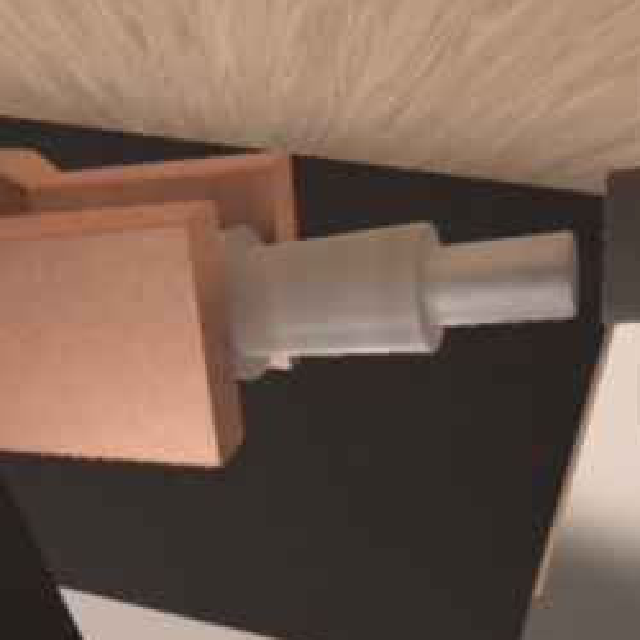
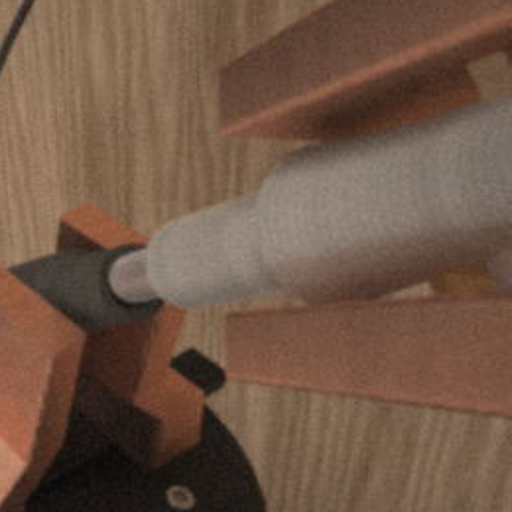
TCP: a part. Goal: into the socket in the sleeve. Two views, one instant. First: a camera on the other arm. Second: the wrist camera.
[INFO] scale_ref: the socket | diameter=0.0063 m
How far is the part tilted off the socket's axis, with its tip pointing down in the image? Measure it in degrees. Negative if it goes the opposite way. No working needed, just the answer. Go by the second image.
2.6

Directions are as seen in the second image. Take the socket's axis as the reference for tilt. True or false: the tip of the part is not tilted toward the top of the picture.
True

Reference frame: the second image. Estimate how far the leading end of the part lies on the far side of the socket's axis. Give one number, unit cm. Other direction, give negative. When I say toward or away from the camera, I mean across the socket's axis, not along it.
-0.2

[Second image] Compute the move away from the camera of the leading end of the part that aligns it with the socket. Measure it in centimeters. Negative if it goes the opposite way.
0.2

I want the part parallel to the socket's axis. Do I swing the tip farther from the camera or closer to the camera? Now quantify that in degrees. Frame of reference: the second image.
closer, 3.4°

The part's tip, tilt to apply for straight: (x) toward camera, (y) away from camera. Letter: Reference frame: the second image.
x
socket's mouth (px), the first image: (603, 248)
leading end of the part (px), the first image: (574, 274)
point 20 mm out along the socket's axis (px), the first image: (290, 266)
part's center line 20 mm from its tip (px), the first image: (281, 300)
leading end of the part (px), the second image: (130, 278)
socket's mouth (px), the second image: (134, 282)
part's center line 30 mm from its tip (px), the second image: (447, 194)
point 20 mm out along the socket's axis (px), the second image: (309, 250)
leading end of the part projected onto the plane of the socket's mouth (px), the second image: (121, 280)
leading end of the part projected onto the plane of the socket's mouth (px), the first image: (602, 273)
